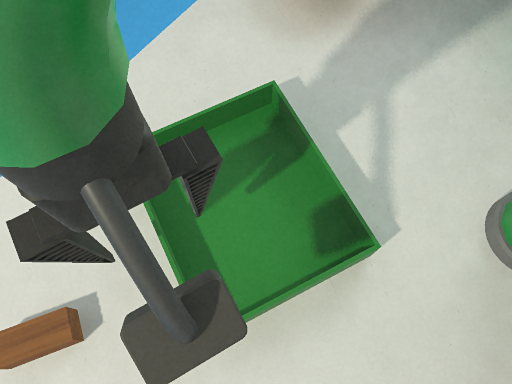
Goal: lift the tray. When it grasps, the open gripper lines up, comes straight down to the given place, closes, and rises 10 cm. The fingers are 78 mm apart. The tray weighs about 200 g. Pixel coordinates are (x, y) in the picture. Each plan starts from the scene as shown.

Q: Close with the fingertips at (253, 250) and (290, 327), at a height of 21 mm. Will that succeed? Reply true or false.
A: true

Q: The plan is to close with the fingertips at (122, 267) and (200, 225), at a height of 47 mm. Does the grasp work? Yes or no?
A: No

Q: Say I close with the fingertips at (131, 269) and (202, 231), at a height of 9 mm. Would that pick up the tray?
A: Yes.

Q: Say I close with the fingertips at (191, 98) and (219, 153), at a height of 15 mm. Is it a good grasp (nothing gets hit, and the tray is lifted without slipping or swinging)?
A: Yes

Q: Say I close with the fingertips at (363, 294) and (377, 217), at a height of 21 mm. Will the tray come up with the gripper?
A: No

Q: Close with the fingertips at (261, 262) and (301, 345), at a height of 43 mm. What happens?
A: The fingers miss it, and close on air.

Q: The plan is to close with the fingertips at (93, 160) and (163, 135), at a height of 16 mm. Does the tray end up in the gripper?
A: No

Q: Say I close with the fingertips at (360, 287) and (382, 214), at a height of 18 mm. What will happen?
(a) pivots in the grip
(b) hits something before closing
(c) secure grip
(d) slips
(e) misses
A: d

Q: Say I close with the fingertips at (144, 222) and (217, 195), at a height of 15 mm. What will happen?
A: It's held firmly, and lifts cleanly.

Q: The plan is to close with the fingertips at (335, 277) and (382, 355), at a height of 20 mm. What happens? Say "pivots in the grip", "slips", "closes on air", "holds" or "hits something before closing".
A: hits something before closing
